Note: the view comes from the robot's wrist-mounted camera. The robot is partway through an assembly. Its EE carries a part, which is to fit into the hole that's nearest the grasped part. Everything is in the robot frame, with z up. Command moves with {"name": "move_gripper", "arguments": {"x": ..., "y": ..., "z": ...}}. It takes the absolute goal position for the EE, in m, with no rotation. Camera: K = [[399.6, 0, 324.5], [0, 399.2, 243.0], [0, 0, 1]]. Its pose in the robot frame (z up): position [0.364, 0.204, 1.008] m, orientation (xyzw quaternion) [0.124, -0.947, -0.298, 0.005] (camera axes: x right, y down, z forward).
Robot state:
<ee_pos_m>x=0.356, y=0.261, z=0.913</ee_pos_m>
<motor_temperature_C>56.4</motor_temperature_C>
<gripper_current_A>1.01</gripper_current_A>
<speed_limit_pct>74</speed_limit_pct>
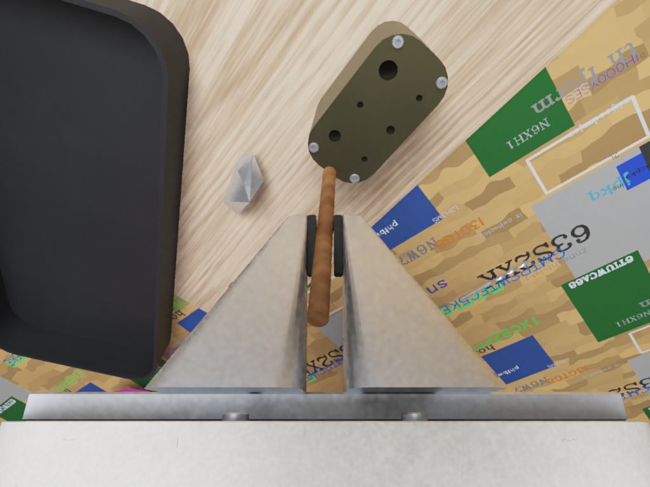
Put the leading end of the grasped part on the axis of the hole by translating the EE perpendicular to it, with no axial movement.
{"name": "move_gripper", "arguments": {"x": 0.356, "y": 0.262, "z": 0.913}}
